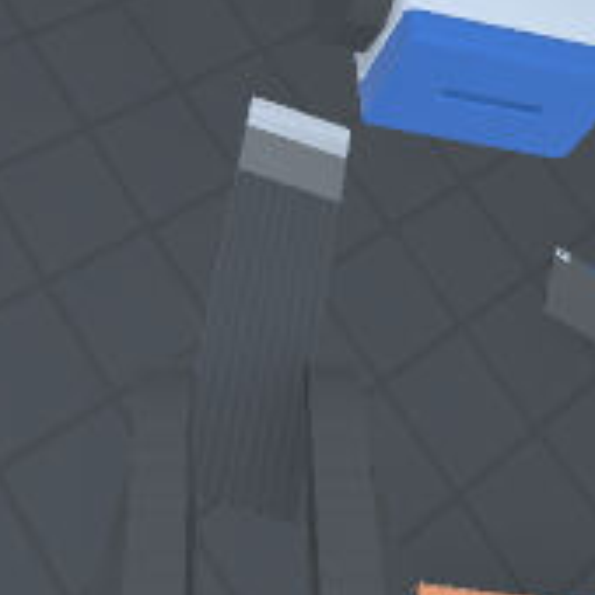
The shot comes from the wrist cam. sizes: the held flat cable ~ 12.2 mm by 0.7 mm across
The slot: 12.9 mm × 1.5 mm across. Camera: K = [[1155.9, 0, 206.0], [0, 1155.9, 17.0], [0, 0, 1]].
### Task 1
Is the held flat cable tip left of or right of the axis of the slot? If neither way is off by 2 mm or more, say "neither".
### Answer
Left
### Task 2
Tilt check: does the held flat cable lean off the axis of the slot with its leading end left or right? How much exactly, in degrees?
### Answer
Right, 11 deg
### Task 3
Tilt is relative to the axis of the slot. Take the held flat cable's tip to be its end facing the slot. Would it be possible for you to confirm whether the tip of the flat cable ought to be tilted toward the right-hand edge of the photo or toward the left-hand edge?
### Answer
It ought to be tilted toward the left-hand edge.
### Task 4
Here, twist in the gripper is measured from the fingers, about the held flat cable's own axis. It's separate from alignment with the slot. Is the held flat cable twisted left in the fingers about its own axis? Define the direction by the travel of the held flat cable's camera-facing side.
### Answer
No
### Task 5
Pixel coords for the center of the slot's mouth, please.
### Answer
(492, 103)
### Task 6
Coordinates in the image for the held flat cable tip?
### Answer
(301, 114)
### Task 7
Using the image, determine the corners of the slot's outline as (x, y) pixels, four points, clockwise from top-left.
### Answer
(444, 90), (544, 109), (538, 116), (438, 97)
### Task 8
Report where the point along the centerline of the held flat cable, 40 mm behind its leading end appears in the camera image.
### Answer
(243, 452)
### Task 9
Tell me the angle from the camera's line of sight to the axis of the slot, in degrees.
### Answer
54 deg
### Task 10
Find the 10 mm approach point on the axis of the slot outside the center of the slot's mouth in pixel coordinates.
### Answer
(506, 174)
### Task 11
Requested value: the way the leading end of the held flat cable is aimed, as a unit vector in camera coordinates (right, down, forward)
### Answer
[0.19, -0.75, 0.63]
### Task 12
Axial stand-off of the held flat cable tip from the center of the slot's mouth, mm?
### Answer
1.5 mm
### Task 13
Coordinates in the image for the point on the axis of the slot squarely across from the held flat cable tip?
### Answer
(494, 113)
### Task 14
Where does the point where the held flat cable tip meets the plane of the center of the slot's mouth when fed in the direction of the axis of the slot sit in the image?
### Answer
(300, 104)
